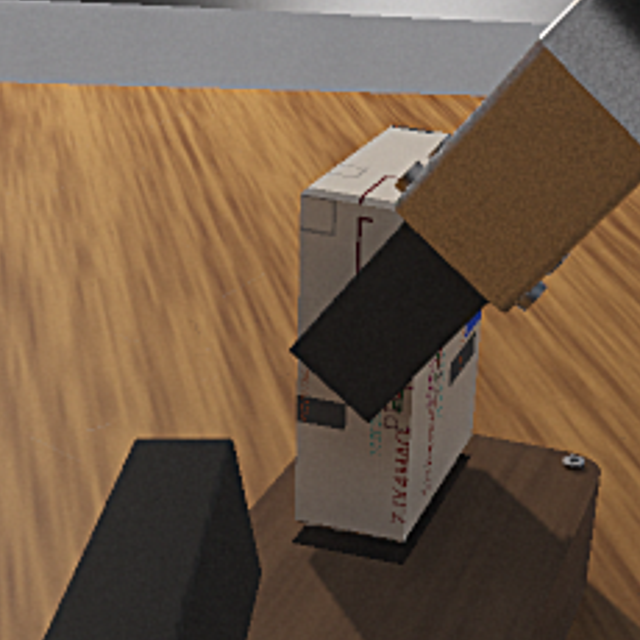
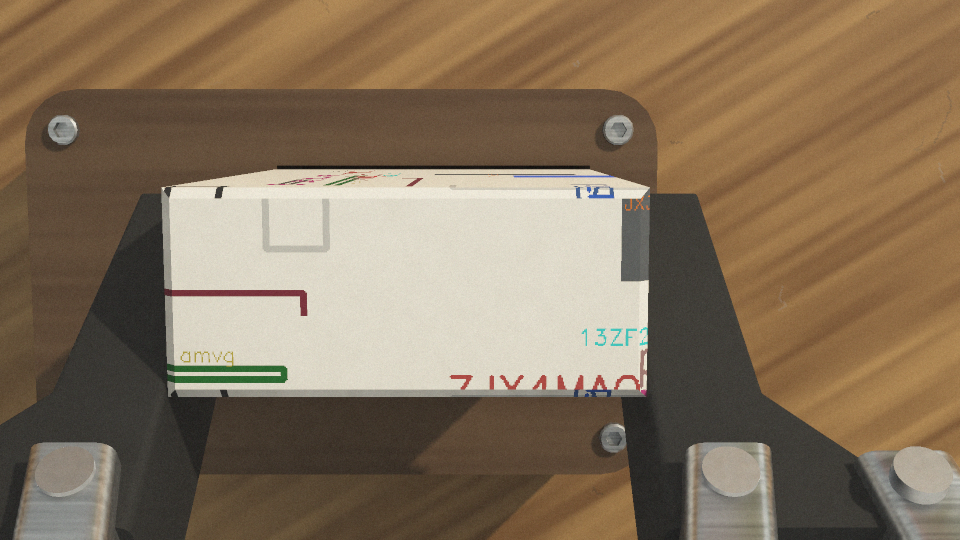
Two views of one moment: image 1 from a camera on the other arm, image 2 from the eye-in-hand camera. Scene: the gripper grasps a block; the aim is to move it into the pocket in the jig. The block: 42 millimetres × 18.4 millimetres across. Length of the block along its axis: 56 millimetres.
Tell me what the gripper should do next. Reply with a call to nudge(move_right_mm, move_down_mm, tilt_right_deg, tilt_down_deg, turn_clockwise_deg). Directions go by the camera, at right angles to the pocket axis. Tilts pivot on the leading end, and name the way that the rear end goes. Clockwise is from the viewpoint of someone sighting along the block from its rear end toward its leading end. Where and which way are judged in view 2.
nudge(0.0, -0.1, 0, 0, 0)
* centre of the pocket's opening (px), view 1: (387, 496)
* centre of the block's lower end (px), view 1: (388, 479)
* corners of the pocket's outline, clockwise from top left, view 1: (373, 436), (471, 455), (403, 565), (290, 542)
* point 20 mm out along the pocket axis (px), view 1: (392, 391)
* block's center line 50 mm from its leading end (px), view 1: (403, 197)
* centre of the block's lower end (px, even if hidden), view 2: (432, 238)
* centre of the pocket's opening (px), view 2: (433, 235)
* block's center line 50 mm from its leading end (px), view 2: (409, 286)
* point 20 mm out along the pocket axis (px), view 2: (426, 249)
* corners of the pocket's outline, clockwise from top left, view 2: (276, 165), (590, 165), (588, 303), (279, 303)
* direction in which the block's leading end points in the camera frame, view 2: [0.00, -0.12, 0.99]
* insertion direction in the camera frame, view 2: [0.00, -0.12, 0.99]
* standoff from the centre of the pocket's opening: 3.4 mm
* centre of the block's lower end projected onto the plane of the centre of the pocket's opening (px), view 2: (433, 236)
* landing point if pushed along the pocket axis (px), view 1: (388, 496)
